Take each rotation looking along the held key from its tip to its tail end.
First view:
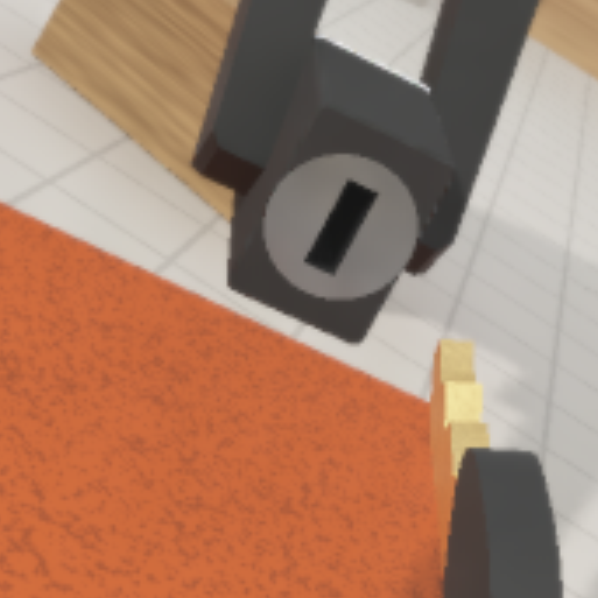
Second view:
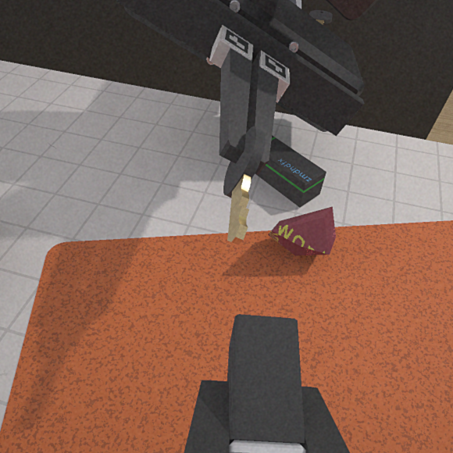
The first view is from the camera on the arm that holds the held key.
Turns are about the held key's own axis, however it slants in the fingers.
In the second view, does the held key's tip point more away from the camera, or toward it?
toward
